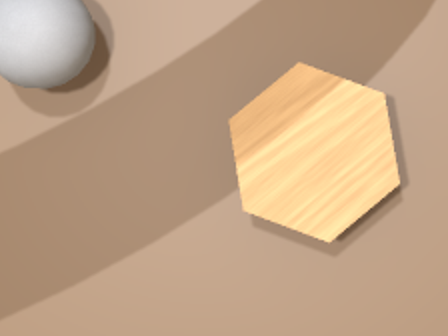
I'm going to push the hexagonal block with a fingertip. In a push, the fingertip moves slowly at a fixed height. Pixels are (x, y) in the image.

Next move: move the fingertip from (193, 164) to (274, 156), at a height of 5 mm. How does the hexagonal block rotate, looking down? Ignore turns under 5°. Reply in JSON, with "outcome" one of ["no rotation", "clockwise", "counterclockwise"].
{"outcome": "no rotation"}

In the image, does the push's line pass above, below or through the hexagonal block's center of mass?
Through it

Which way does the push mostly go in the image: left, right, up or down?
right
